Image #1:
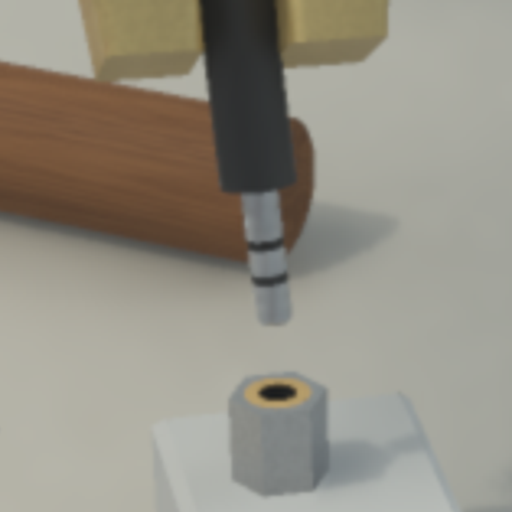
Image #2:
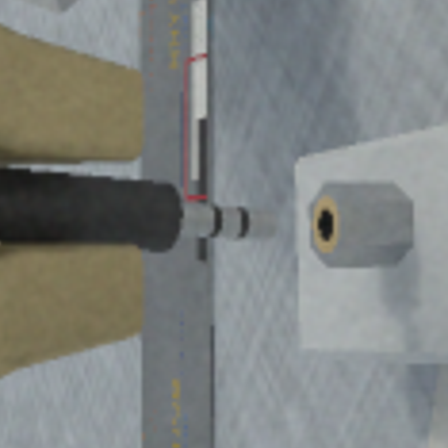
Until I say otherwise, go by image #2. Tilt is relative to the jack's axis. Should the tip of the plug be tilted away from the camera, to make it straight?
No

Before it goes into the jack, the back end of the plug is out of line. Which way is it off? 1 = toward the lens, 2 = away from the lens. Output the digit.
1

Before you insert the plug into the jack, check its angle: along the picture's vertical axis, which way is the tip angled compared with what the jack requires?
Down

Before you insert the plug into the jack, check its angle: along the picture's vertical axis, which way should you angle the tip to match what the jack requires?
Up
